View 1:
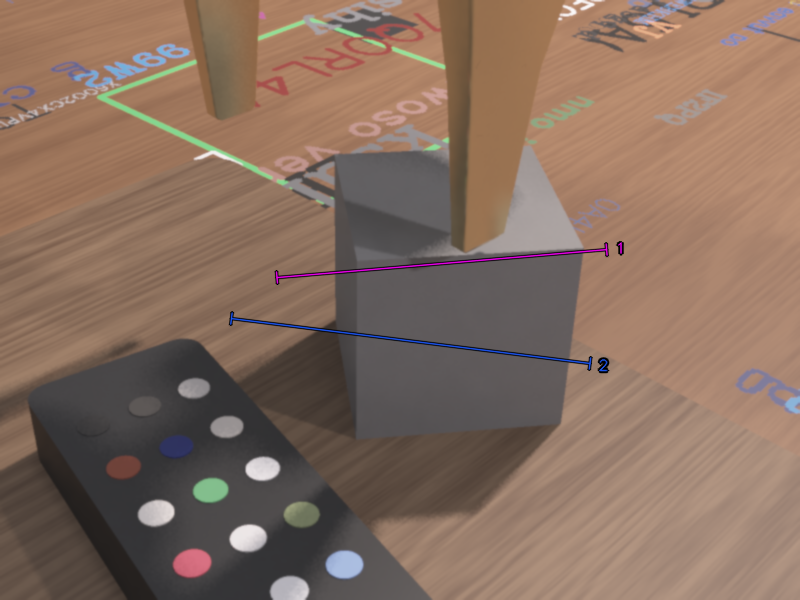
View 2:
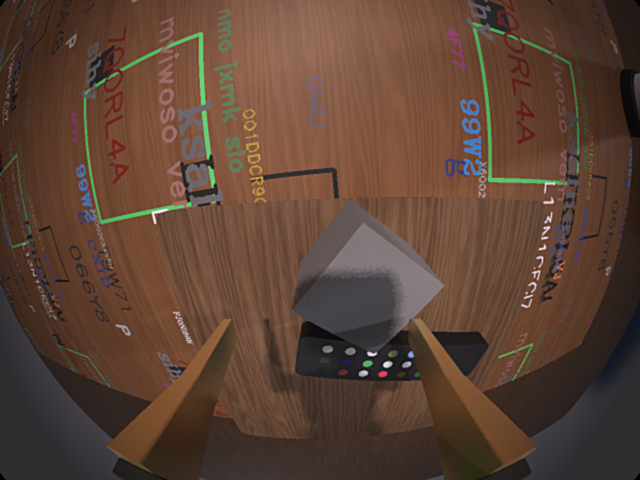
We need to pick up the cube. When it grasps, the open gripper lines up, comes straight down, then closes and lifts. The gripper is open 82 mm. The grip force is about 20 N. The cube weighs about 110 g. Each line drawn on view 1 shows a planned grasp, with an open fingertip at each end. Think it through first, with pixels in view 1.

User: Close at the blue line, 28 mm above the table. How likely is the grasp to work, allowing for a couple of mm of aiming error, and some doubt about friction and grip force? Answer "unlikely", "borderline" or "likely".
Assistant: Open fingertips: [231, 318] and [589, 363]
Way in: clear.
The fingers overlap it by 22 mm from their tips.
They meet a corner or a slope.
That's too steep for friction to hold.
Answer: unlikely
